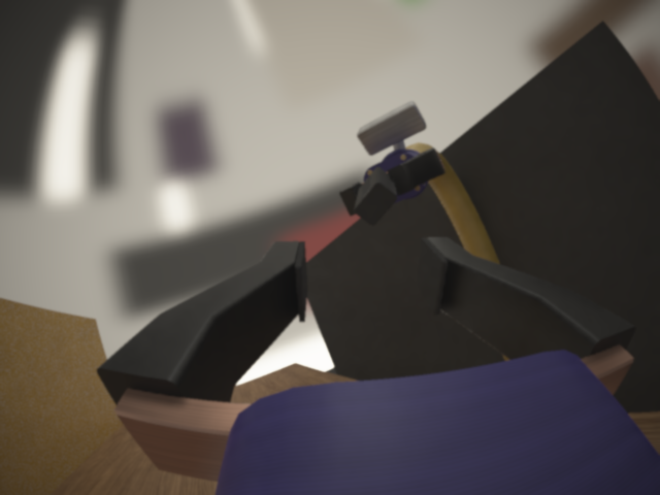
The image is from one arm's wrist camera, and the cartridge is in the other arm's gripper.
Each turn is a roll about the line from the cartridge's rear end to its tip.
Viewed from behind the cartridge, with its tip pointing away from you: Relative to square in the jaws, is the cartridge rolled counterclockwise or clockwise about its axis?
clockwise
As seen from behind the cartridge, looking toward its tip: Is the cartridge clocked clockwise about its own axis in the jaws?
yes
